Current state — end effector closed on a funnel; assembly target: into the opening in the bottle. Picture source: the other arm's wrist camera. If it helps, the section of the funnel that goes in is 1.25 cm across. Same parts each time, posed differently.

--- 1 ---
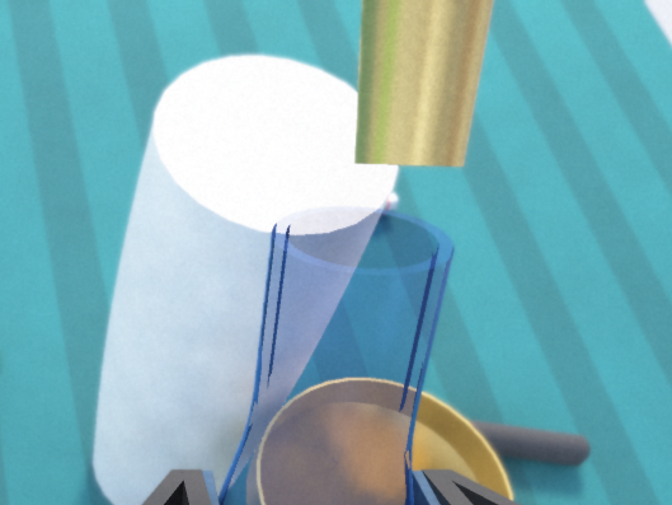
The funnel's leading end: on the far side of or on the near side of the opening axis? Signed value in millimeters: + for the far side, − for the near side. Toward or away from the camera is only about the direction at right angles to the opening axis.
+4

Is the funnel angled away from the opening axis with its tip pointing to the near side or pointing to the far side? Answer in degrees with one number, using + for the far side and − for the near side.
-18
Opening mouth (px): [361, 237]

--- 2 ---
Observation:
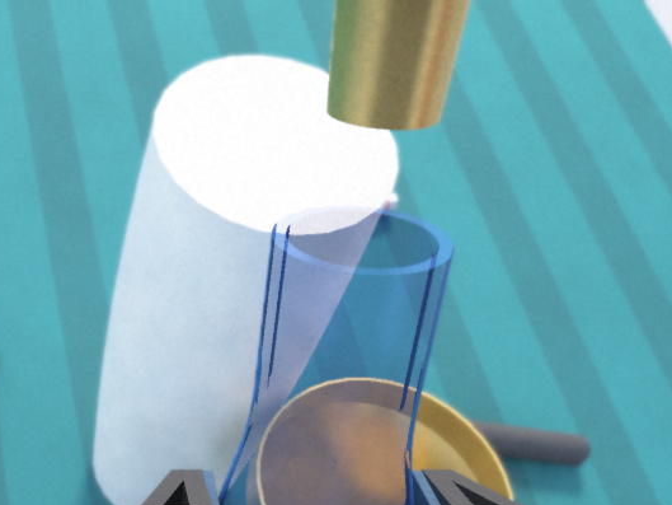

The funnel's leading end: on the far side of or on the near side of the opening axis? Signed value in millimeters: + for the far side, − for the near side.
0

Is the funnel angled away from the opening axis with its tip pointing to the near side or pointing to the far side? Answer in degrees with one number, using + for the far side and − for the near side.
0
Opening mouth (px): [361, 237]

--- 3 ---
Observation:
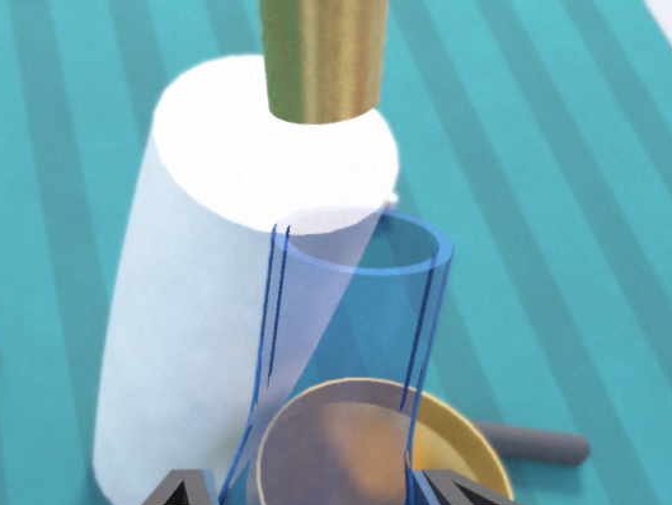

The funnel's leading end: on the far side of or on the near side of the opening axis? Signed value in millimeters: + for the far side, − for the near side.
+1

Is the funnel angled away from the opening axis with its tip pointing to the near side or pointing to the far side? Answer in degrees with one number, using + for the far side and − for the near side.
+9
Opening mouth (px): [361, 237]

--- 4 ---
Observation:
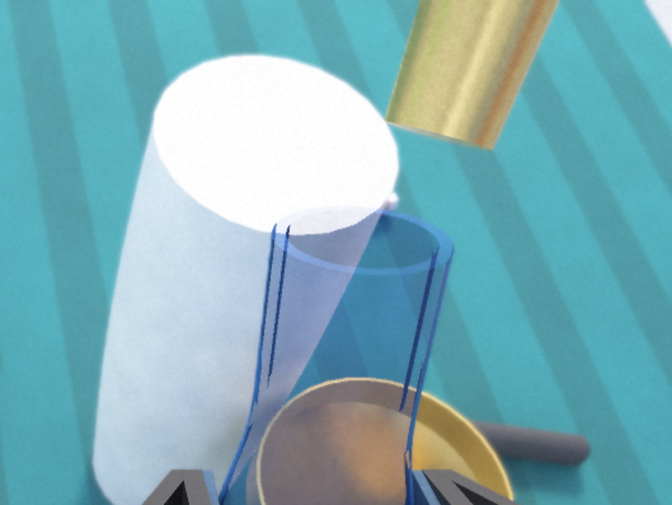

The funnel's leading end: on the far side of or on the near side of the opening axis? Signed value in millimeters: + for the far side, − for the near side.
+2

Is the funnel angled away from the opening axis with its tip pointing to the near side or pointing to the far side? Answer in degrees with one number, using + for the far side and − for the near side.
-18
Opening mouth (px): [361, 237]

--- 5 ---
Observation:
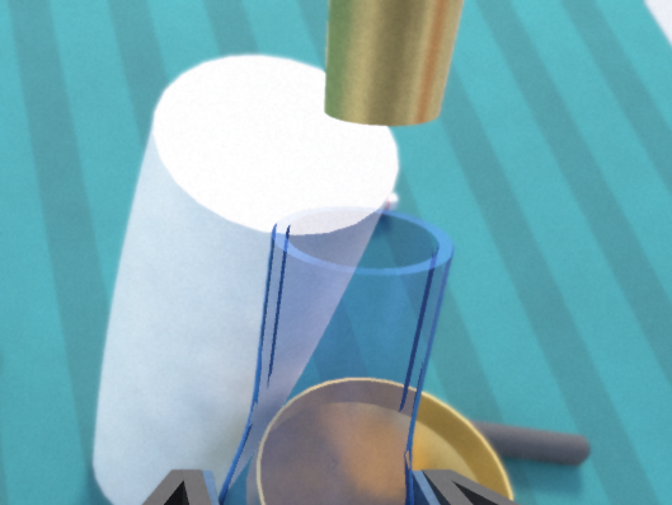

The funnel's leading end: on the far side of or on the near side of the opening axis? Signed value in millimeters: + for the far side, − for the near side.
-1

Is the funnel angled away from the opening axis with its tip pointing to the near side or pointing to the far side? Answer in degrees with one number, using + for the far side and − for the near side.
-1
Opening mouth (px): [361, 237]

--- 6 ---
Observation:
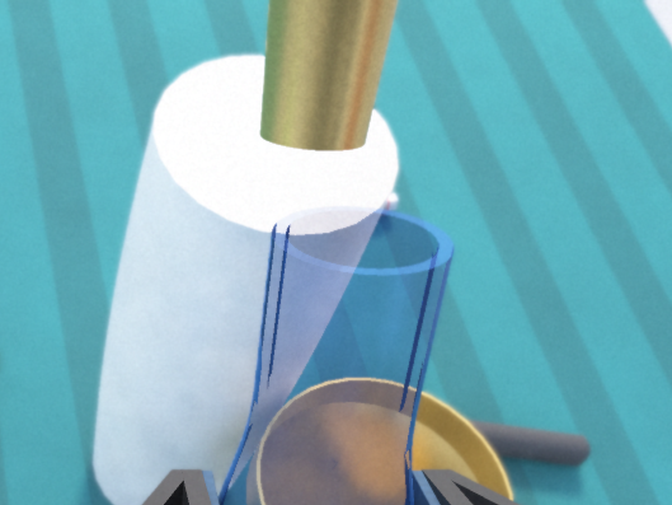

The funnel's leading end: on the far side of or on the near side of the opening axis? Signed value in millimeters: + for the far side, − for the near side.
+3

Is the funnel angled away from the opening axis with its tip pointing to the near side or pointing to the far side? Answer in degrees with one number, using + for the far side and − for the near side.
-4
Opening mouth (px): [361, 237]

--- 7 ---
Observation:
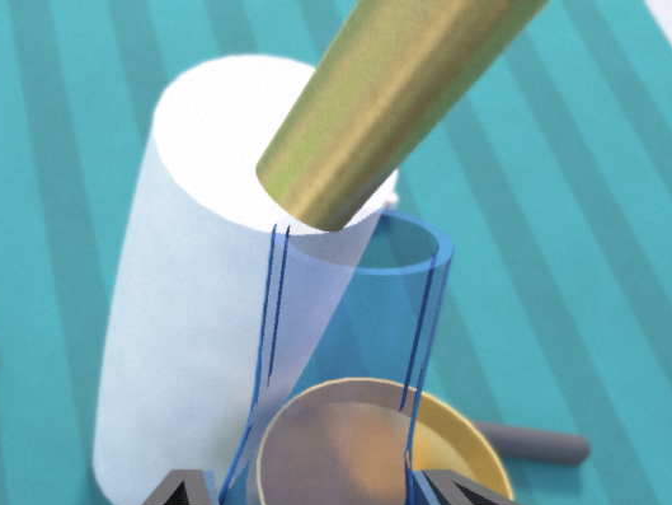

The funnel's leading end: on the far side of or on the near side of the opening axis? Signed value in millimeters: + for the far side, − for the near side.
-4

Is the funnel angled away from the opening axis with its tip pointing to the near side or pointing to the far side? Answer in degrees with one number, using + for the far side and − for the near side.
+5
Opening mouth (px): [361, 237]

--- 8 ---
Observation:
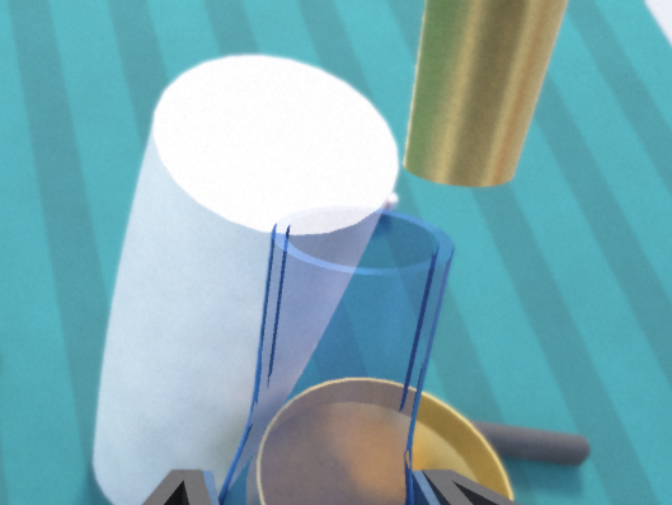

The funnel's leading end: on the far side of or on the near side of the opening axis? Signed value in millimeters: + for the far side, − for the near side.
+4

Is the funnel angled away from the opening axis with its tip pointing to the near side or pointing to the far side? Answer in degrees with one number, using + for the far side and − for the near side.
0
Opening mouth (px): [361, 237]
